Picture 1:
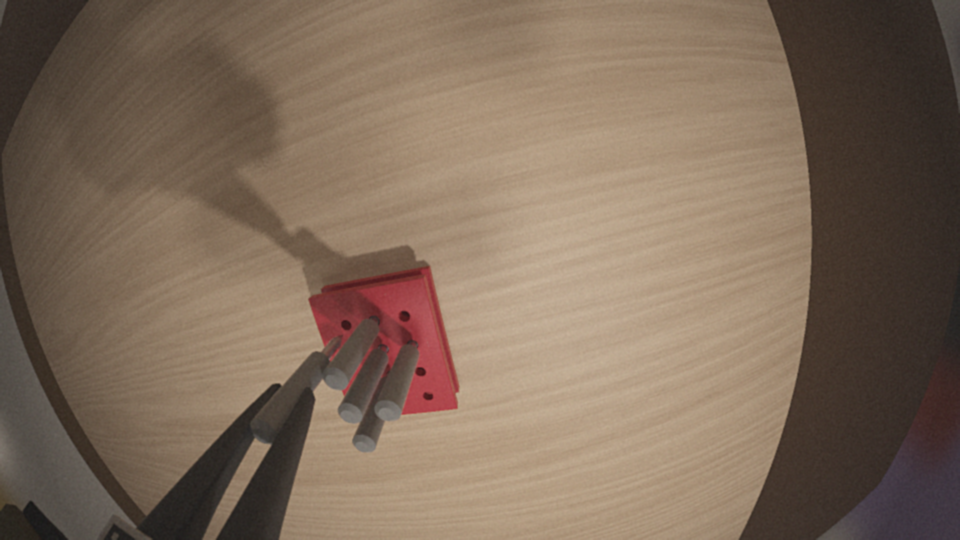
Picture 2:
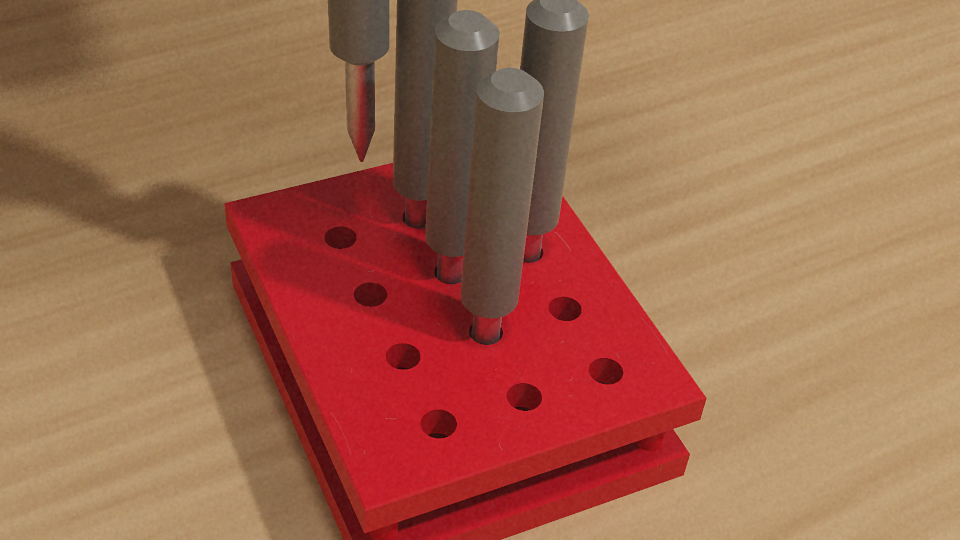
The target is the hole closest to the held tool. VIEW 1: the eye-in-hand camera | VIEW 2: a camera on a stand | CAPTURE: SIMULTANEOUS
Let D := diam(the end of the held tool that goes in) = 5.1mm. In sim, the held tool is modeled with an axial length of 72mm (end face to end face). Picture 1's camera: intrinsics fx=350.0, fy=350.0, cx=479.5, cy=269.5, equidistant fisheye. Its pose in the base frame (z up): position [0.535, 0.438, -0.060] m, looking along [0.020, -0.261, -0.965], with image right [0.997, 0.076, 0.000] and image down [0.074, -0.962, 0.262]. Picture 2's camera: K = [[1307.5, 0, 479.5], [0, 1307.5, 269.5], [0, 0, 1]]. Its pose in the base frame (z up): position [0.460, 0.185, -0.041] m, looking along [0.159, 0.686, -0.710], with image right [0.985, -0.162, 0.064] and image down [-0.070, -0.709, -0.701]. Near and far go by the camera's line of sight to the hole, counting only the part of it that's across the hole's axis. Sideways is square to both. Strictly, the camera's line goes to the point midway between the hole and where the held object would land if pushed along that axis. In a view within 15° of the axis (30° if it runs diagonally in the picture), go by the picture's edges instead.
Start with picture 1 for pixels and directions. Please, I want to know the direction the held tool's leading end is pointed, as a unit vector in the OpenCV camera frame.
[0.01, -0.26, 0.97]
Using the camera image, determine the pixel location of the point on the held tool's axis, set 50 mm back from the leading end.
(292, 396)
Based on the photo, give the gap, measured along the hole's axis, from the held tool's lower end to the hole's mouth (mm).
16 mm
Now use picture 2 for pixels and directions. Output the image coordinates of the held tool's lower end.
(361, 160)
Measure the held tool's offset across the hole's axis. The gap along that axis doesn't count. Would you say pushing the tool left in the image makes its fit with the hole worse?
No
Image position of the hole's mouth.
(340, 237)
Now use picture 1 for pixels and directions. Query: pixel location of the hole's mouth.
(346, 325)
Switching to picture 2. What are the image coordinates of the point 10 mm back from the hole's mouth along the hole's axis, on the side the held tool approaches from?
(339, 198)
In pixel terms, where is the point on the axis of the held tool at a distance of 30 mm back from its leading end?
(359, 23)
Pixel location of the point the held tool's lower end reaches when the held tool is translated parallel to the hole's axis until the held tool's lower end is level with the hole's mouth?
(361, 226)
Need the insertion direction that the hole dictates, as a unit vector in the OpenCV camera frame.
[-0.06, 0.70, 0.71]
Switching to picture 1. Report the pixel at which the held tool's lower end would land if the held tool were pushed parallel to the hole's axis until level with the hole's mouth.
(353, 321)
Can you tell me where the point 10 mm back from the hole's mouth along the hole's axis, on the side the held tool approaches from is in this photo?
(339, 333)
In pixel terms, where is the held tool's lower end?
(342, 335)
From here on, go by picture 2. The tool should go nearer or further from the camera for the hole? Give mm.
Nearer, 3 mm.
